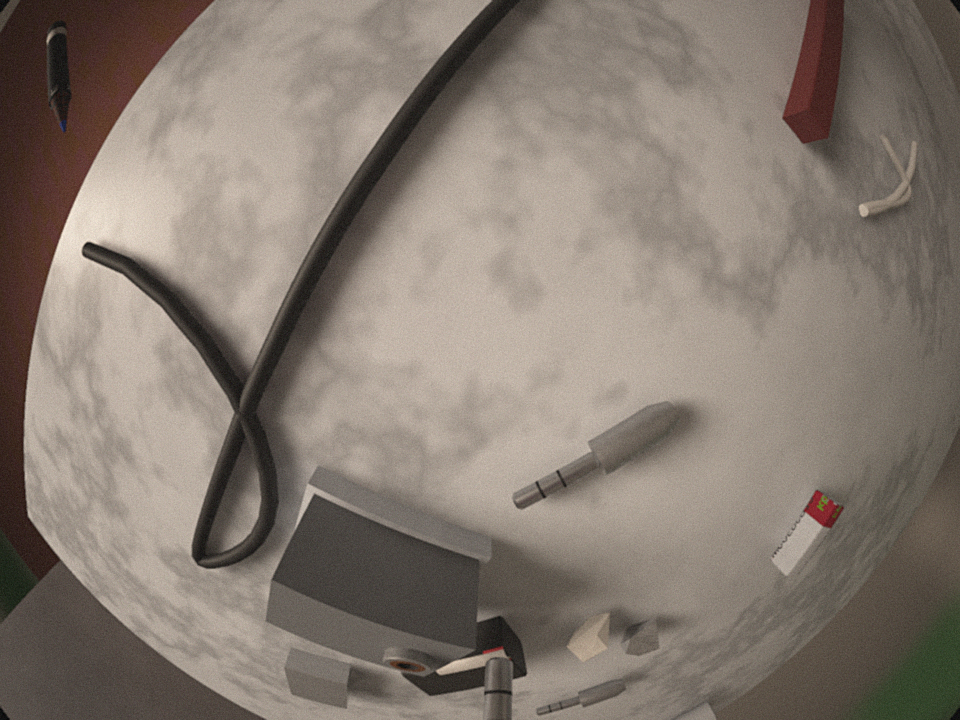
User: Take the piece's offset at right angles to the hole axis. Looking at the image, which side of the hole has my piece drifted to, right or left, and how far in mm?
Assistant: Right, 24.4 mm
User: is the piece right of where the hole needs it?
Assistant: yes
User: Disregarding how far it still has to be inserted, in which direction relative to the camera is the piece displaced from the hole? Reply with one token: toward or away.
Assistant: toward
